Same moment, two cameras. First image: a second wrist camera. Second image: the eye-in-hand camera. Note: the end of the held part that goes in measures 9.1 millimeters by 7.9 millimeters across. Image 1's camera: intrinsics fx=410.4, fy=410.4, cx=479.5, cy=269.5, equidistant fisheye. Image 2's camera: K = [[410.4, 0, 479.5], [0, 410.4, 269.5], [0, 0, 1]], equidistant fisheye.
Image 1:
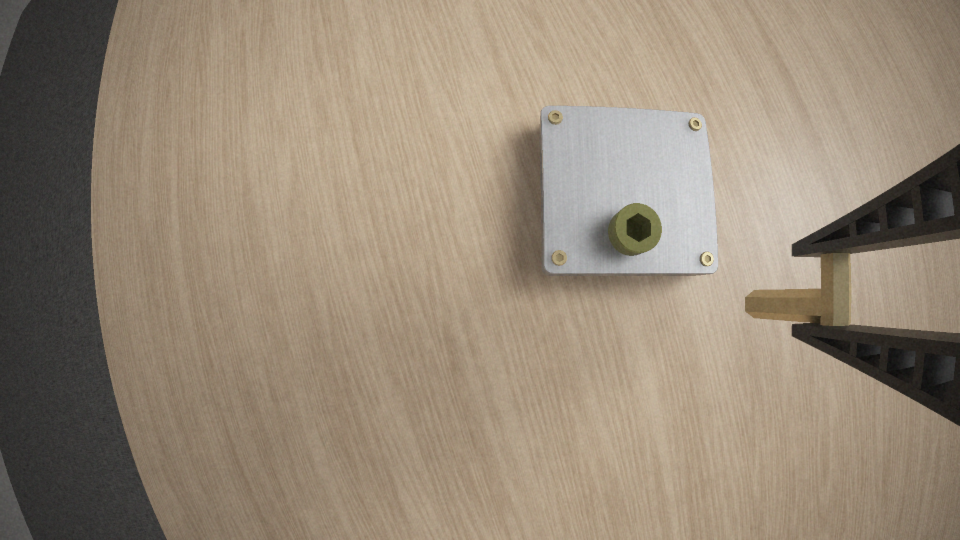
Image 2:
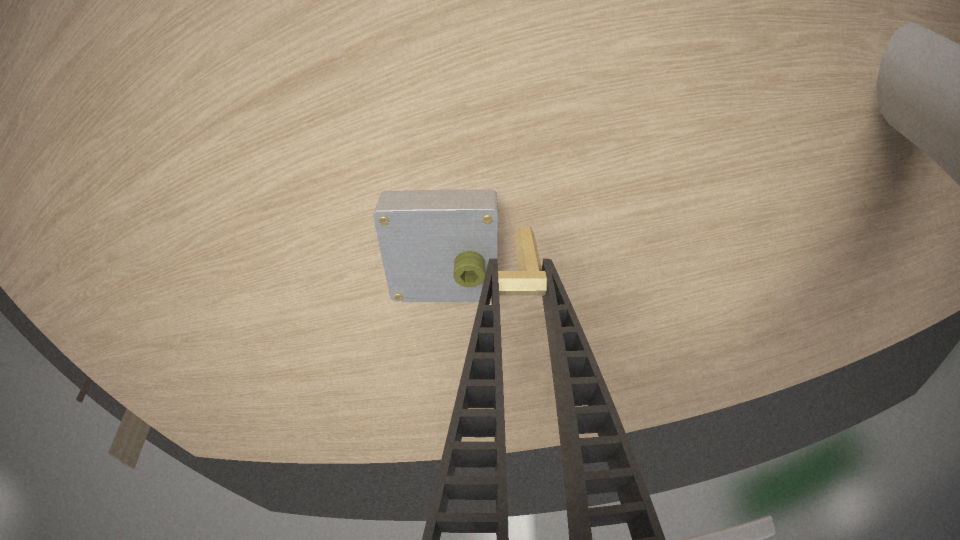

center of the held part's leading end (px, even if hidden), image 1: (753, 304)
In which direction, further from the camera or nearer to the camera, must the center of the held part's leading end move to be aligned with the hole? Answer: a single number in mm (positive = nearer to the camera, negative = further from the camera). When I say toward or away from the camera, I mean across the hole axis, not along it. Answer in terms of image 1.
+33.0
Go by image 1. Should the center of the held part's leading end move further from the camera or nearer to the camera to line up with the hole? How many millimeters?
nearer, 33.0 mm
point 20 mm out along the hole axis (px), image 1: (657, 216)
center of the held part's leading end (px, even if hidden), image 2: (524, 233)
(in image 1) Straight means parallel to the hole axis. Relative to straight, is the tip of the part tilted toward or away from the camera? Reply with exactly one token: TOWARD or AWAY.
TOWARD
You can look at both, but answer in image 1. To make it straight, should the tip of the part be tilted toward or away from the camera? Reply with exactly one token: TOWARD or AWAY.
AWAY
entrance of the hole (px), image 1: (638, 227)
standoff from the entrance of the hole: 10.9 mm
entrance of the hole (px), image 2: (469, 276)
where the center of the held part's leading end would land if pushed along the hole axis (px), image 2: (522, 218)
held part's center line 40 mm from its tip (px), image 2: (533, 288)
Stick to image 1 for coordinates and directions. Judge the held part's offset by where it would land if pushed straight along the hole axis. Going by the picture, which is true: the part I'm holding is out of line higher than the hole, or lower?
lower
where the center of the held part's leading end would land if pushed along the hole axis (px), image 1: (737, 303)
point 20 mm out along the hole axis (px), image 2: (468, 304)
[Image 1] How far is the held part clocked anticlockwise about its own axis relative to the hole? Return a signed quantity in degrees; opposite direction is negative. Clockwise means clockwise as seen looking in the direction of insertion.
0
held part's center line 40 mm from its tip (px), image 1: (844, 306)
